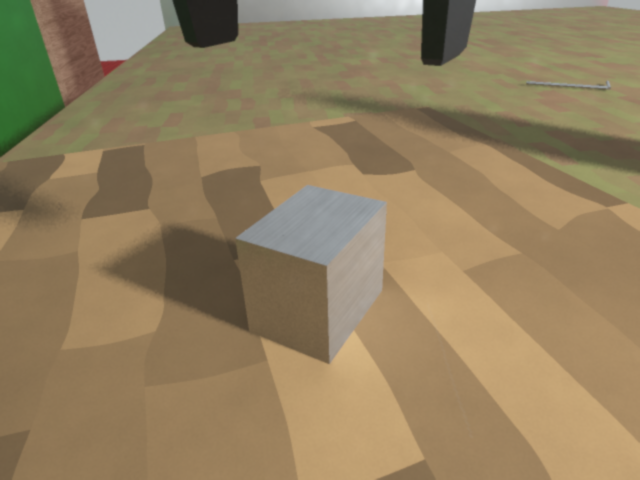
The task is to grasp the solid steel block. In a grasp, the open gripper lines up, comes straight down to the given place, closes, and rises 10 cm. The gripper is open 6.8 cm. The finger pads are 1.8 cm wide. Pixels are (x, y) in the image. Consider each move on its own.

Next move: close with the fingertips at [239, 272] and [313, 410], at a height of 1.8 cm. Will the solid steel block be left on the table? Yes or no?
Yes

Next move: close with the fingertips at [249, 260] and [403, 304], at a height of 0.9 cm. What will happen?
It's held firmly, and lifts cleanly.

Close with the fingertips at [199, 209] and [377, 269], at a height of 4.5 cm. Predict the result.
The fingers miss it, and close on air.

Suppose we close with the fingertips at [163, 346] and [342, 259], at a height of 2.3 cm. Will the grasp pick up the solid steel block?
No.

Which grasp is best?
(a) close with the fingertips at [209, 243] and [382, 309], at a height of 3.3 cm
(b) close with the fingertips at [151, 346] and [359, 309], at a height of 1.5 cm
(a)

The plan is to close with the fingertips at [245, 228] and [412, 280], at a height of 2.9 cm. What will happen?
It's held firmly, and lifts cleanly.

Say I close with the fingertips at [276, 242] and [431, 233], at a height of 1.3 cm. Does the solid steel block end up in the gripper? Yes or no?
No
